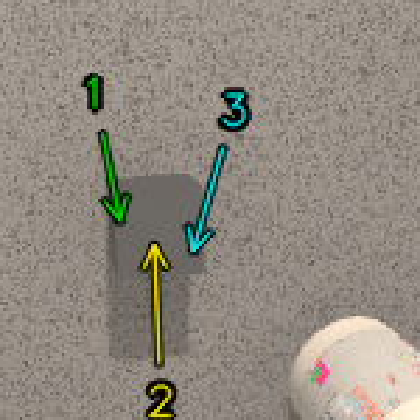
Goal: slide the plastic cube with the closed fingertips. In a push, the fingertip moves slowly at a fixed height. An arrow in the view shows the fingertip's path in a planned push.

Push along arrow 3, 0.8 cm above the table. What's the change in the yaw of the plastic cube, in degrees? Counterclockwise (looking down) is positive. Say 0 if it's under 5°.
-11

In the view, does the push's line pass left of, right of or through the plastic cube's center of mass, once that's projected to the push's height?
Right of it

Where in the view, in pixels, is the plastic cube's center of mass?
(154, 224)

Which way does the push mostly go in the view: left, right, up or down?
down

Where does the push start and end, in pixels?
From (222, 147) to (193, 251)
